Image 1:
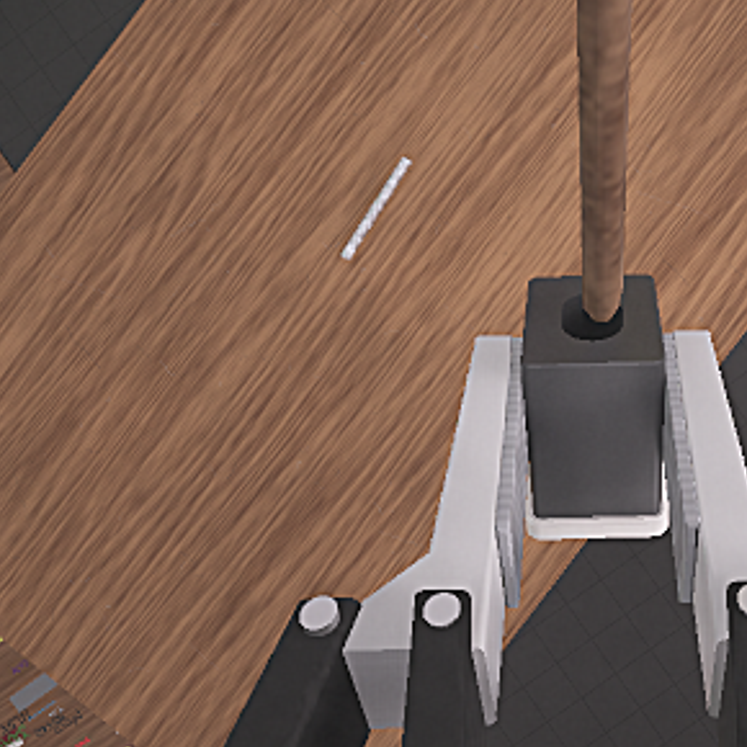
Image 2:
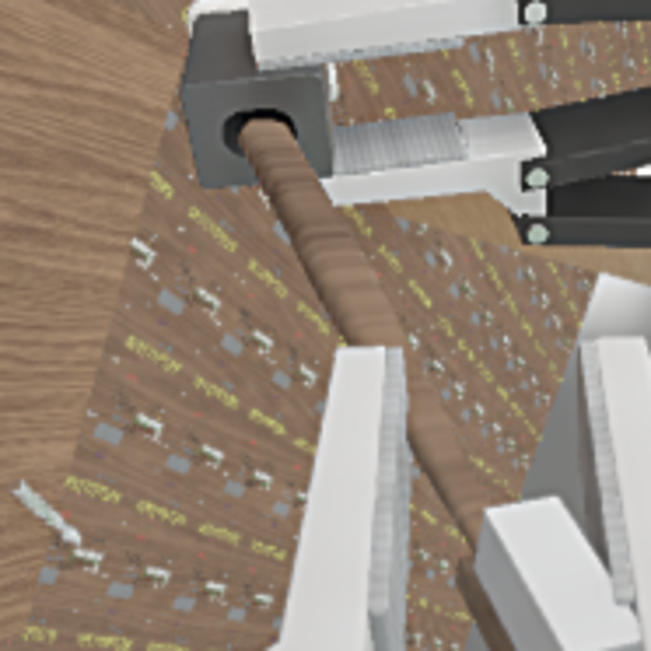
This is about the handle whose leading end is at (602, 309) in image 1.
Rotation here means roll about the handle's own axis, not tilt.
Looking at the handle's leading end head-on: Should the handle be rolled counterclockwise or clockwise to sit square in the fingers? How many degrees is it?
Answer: clockwise, 11°
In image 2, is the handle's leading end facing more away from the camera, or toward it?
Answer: away
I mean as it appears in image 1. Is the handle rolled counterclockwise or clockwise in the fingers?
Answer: clockwise
